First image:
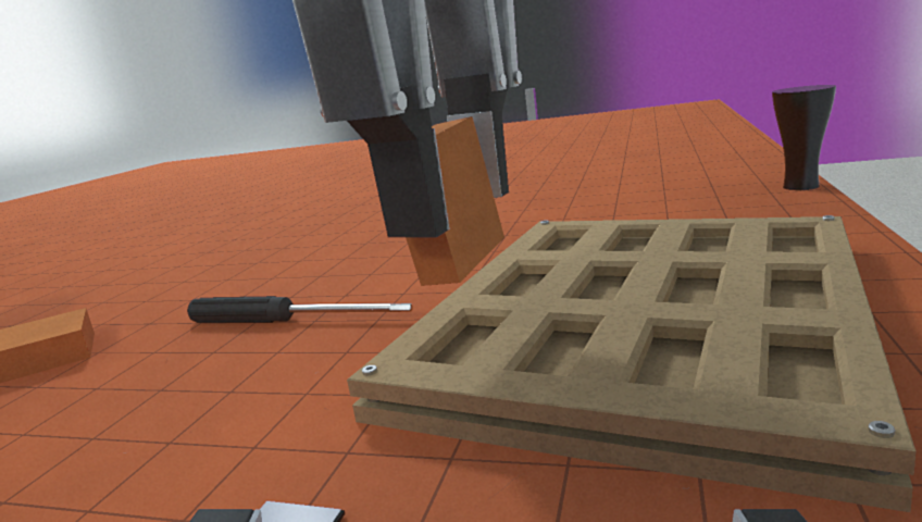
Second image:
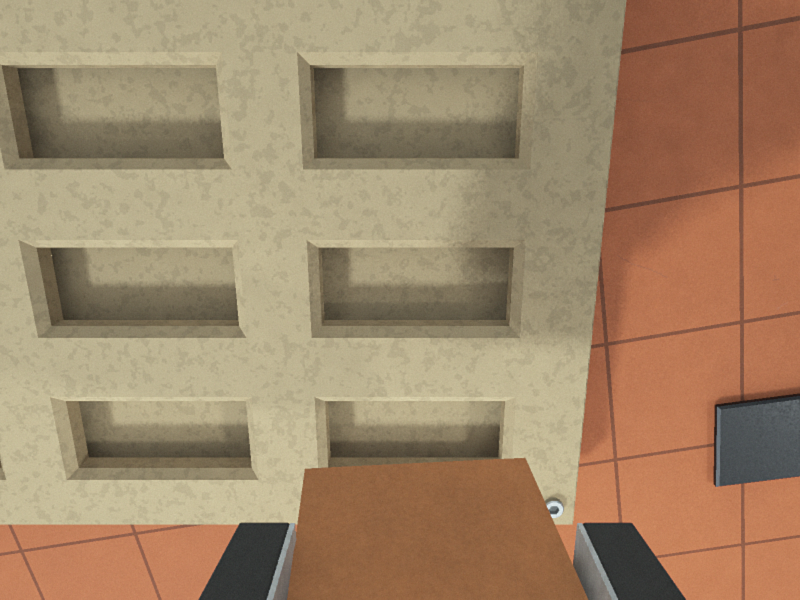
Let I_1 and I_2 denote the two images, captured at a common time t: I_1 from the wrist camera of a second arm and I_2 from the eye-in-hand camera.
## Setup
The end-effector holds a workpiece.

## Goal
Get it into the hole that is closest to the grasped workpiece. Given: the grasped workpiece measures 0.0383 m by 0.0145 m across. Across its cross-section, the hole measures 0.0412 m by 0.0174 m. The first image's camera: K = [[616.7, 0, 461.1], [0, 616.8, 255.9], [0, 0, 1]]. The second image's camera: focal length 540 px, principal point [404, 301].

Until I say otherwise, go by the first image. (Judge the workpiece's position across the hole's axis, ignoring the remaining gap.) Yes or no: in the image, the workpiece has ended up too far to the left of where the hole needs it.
No

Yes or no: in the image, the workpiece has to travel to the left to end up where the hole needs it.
Yes

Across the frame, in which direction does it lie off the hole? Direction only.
right

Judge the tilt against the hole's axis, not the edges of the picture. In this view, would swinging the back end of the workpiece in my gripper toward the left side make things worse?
Yes

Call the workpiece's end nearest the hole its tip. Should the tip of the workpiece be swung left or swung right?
It should be swung left.

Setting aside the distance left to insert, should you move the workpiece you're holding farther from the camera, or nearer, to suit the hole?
Farther
